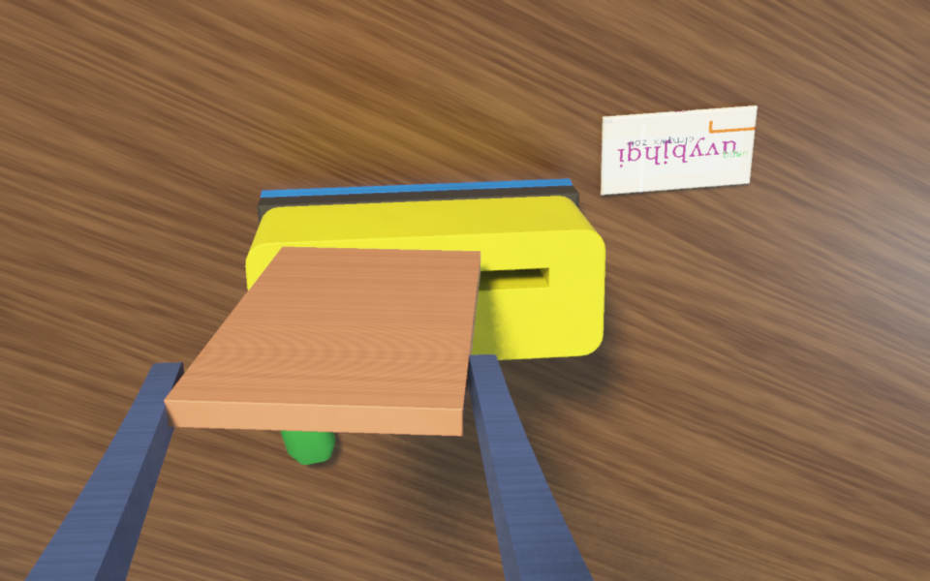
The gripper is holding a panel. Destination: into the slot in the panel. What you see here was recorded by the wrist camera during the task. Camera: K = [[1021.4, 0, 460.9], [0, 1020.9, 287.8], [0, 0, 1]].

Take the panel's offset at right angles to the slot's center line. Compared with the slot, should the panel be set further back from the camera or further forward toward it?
Further back

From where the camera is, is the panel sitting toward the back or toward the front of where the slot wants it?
front

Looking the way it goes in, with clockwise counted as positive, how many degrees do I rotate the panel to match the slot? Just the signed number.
-2

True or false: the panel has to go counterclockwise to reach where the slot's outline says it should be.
True.

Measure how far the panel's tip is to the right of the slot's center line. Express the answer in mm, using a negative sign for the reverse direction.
-19

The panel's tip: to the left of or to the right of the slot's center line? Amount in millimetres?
19 mm left
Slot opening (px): (453, 282)
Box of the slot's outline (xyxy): [356, 268, 549, 296]
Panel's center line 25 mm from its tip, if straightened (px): (382, 287)
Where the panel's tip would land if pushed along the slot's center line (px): (381, 251)
